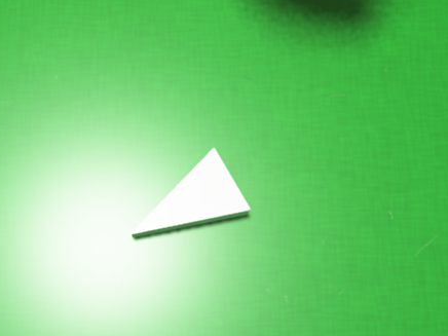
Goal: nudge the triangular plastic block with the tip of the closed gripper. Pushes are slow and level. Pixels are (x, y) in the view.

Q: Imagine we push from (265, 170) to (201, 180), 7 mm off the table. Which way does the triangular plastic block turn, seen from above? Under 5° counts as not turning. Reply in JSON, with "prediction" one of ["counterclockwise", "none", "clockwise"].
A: {"prediction": "counterclockwise"}
